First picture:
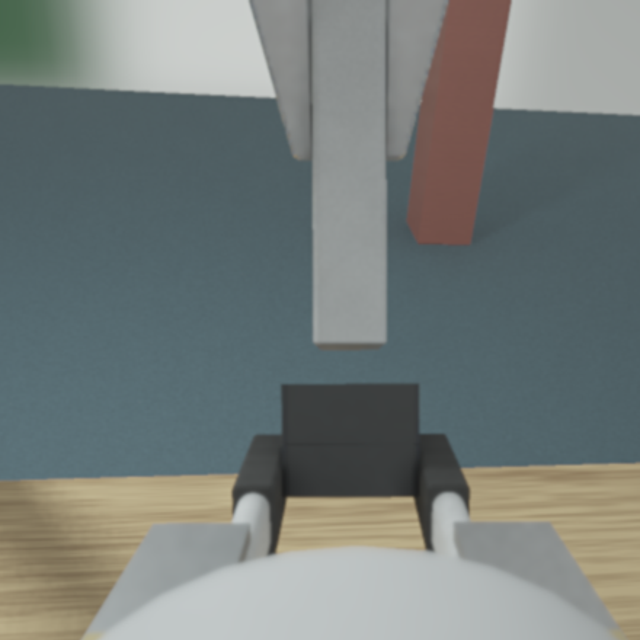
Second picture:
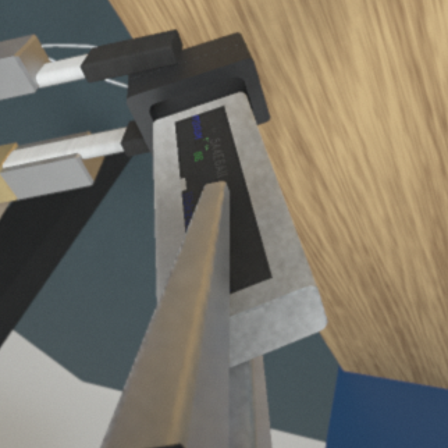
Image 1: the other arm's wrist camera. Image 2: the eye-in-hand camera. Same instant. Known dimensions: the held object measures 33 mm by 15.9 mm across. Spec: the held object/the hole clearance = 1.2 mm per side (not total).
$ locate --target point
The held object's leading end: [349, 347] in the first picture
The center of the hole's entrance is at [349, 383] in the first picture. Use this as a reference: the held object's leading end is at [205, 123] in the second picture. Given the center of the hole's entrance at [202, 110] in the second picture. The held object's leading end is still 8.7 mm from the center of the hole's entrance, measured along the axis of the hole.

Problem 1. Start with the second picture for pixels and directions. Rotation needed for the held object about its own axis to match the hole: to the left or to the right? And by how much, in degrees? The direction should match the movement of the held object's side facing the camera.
0.0 degrees
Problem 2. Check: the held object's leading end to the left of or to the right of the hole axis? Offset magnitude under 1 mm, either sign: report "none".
none
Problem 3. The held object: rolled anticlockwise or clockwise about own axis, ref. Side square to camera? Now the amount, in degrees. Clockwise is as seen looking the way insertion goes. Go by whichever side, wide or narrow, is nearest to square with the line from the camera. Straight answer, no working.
Anticlockwise, 8.2 degrees
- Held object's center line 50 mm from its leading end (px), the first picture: [348, 134]
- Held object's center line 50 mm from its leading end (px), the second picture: [226, 233]
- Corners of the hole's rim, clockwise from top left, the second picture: [146, 106], [242, 74], [254, 114], [164, 145]
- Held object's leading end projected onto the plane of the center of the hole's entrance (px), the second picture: [202, 110]
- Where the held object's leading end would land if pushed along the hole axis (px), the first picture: [349, 383]
